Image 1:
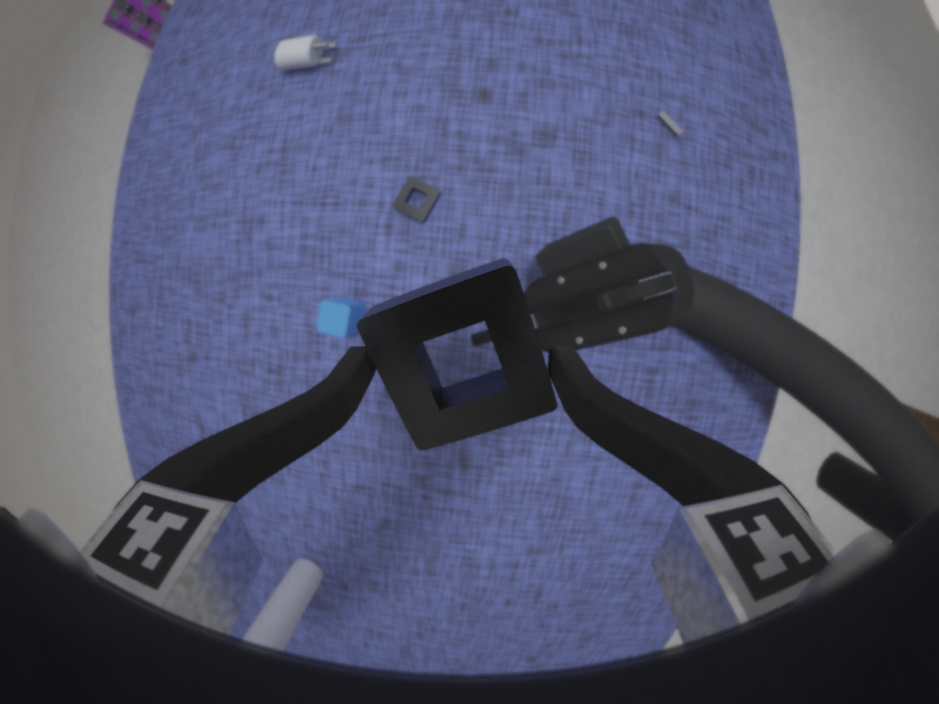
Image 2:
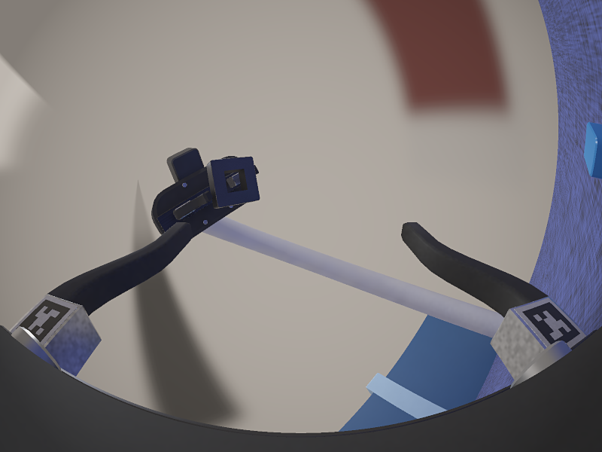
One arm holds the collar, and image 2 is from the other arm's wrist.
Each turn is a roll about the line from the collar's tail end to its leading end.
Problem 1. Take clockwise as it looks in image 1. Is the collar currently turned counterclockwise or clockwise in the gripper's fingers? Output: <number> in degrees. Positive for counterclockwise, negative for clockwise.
20
